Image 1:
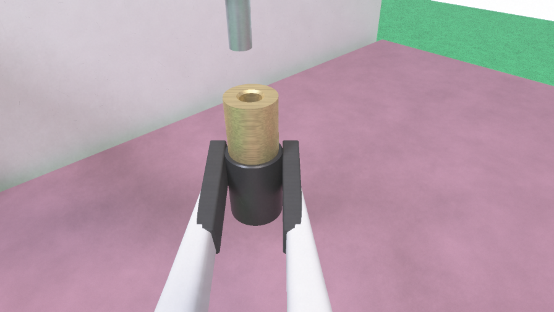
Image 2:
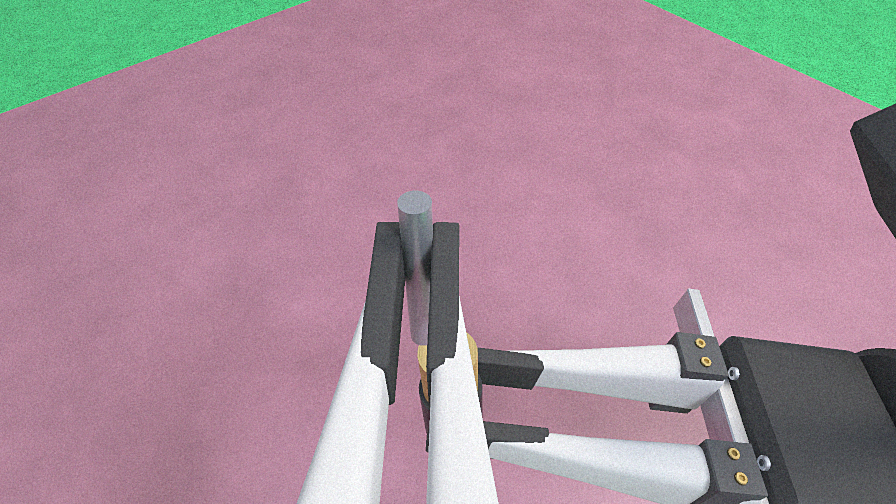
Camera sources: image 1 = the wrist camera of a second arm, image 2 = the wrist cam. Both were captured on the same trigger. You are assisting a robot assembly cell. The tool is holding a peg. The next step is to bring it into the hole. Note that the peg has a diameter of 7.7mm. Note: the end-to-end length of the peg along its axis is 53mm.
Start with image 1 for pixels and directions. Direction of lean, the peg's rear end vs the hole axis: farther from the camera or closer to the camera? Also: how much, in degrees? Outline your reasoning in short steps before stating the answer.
If it were straight, the peg would be seen about 71° from end-on
It's seen about 69° from end-on
Its rear end leans 71 - 69 = 2° closer to the camera, so its tip points farther from the camera
Answer: 2° closer
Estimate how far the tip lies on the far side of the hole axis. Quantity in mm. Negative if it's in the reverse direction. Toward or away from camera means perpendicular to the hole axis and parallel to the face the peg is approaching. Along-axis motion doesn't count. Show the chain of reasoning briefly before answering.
Image 1: tip at (240, 47), hole at (250, 95)
Image 2: tip at (423, 334), hole at (447, 352)
Let g be the gap along the axis, d the offset away from image 1's camera, and s the offset to the right in image 1
s ≈ -2.3 mm
In image 1 it looks 15.9 mm out along the axis: 0.9 g + 0.44 d = 15.9
In image 2 it looks -6.5 mm across the axis (right is positive): -1.0 d + 0.02 s = -6.5
Solving: g = 14.5 mm, d = 6.5 mm
Answer: 6.5
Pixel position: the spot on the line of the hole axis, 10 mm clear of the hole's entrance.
(249, 67)
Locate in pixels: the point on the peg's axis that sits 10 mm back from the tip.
(238, 15)
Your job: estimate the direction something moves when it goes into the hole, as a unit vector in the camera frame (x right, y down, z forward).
[0.00, 0.81, 0.59]
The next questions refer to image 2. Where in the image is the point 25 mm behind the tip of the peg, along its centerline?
(420, 280)
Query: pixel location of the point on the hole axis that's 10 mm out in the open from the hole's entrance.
(446, 334)
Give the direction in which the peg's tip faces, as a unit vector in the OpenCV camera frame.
[0.00, 0.67, 0.74]
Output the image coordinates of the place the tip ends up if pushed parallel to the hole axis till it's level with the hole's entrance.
(427, 360)
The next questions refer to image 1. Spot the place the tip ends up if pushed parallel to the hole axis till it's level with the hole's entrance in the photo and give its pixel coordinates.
(243, 87)
